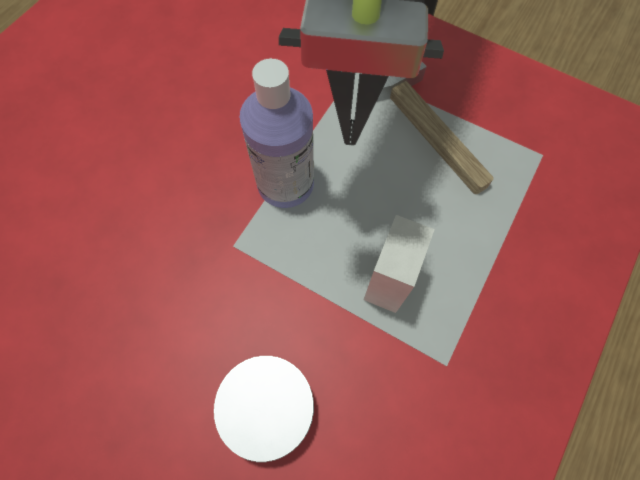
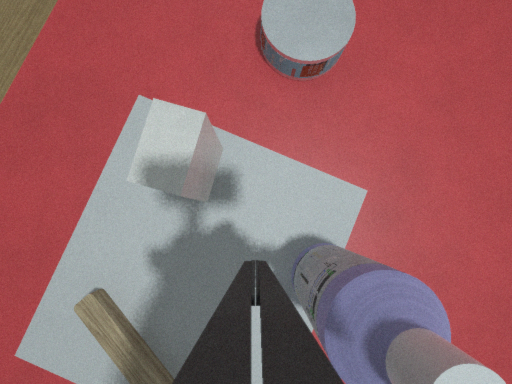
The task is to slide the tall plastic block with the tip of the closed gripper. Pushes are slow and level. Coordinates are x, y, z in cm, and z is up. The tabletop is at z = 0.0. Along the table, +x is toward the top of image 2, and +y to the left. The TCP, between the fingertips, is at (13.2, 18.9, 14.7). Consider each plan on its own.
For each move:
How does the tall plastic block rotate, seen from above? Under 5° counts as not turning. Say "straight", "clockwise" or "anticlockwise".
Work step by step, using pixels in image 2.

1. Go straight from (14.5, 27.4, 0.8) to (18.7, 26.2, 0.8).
Center of mass: (186, 161)
Path: (164, 222) to (178, 178)
Looking along the push, its line passes 1.4 cm left of the center of mass.
Pushing on the left turns it clockwise.
Answer: clockwise

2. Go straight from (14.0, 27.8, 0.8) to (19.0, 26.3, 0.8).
Center of mass: (186, 161)
Path: (160, 228) to (177, 174)
Looking along the push, its line passes 1.6 cm left of the center of mass.
Pushing on the left turns it clockwise.
Answer: clockwise
